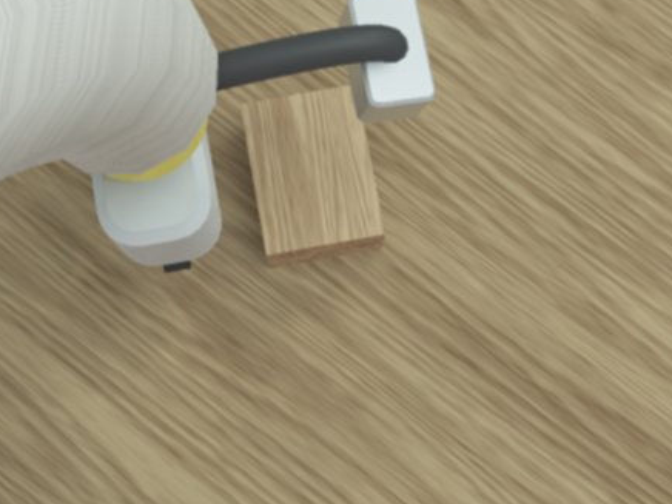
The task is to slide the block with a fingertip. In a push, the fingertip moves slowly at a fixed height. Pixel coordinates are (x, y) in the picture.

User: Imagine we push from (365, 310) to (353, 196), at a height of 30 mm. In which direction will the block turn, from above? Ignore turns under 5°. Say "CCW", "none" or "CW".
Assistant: CCW
